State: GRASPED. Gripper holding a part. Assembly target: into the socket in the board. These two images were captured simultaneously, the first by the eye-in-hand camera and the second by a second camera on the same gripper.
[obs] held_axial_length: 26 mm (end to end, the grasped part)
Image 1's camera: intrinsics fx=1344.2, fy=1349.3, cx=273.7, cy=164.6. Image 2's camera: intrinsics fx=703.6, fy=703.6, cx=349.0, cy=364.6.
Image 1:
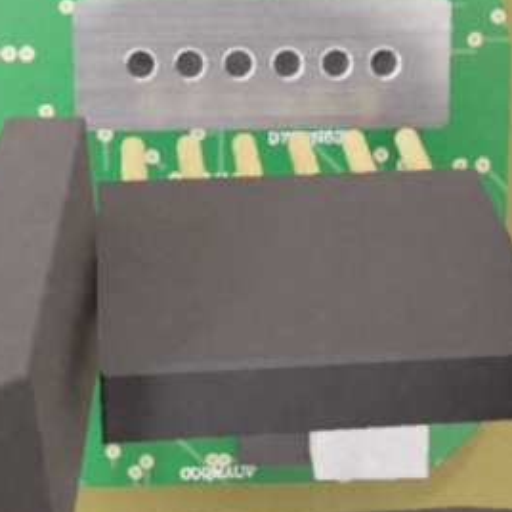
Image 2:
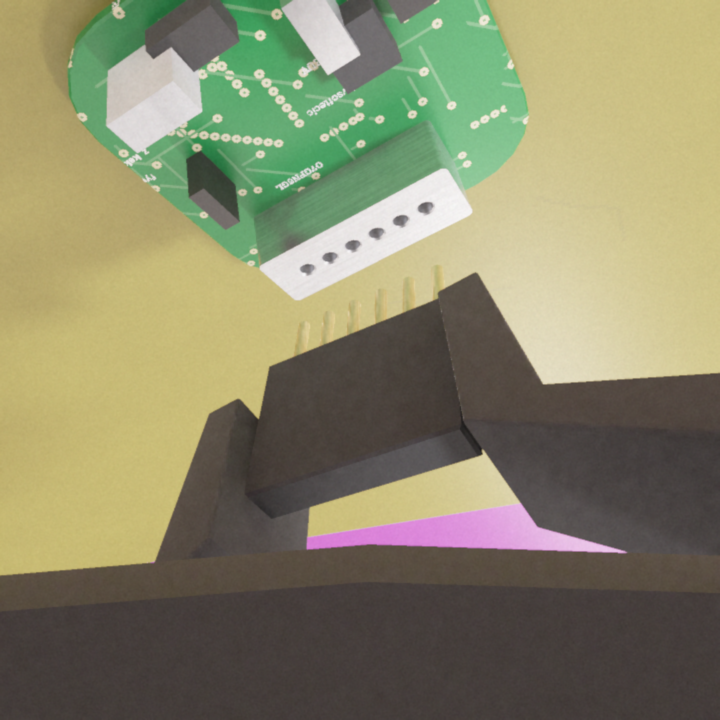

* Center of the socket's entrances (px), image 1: (262, 63)
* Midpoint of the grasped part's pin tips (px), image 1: (271, 142)
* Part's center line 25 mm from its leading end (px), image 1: (333, 389)
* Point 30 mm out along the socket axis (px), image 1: (287, 132)
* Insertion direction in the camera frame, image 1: [-0.05, -0.19, 0.98]
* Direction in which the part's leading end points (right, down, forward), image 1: [-0.12, -0.48, 0.87]
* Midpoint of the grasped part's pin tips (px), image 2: (368, 298)
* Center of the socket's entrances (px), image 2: (364, 240)
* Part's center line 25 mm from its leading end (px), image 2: (358, 472)
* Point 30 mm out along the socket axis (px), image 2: (415, 449)
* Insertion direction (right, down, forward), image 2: [-0.17, -0.83, 0.53]
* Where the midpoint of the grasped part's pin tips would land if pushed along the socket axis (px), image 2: (350, 224)
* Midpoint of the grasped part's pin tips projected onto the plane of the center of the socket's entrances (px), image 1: (263, 114)

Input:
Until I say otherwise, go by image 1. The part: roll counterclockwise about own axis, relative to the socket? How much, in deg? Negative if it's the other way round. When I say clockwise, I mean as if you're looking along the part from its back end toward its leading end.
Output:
0

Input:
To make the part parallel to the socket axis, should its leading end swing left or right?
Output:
Right

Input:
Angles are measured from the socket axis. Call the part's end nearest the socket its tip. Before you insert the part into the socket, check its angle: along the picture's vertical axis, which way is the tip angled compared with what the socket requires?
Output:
Up

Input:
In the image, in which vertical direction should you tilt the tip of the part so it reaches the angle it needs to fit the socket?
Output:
Down

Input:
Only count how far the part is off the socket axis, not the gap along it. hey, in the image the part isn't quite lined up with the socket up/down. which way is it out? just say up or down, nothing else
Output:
down

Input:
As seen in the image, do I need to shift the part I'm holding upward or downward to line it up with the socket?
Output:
upward

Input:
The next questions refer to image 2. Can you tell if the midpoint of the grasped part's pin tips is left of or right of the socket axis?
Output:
Left
